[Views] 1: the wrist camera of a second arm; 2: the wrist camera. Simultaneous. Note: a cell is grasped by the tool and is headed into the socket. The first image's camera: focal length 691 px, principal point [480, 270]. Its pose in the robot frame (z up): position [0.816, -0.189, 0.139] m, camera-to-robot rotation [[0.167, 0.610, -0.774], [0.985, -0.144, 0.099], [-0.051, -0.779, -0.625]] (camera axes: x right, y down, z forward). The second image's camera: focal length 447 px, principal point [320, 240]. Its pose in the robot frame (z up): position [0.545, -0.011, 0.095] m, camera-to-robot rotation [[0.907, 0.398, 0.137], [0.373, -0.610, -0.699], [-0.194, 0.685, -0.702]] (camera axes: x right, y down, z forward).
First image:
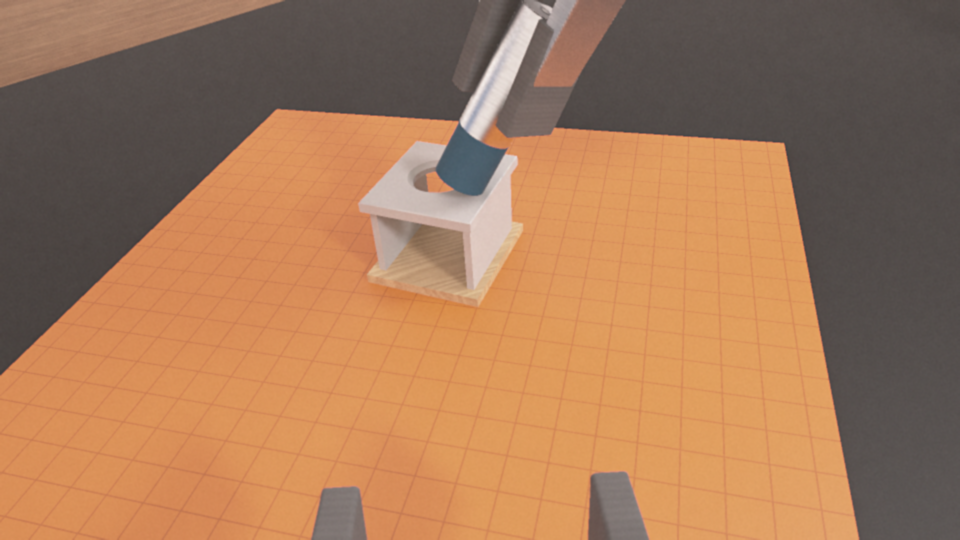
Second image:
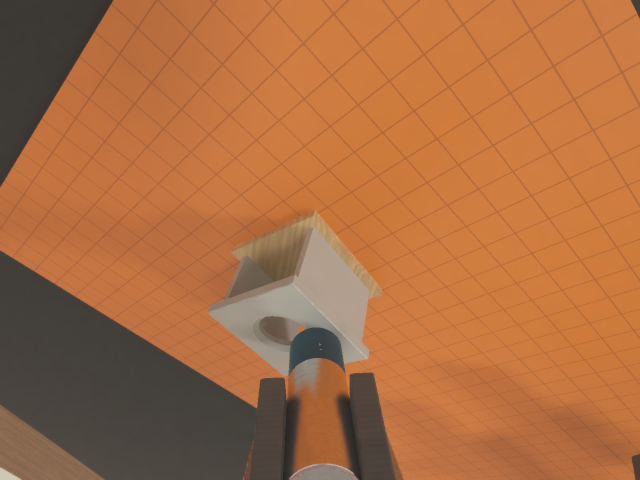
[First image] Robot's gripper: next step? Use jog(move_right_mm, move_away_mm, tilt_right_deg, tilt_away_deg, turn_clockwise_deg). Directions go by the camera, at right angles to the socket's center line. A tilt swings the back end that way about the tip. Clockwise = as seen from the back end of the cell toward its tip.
jog(-8.1, 13.1, -30, -1, 0)
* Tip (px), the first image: [459, 179]
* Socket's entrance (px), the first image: [438, 175]
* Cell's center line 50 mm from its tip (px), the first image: [520, 65]
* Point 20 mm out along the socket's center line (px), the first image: [434, 131]
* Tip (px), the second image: [315, 350]
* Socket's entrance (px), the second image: [282, 335]
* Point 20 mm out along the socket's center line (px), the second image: [269, 378]
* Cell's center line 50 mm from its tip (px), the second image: [320, 440]
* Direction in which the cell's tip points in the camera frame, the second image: [-0.04, -0.30, 0.95]
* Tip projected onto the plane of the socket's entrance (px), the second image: [318, 339]
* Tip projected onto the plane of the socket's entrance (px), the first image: [460, 190]
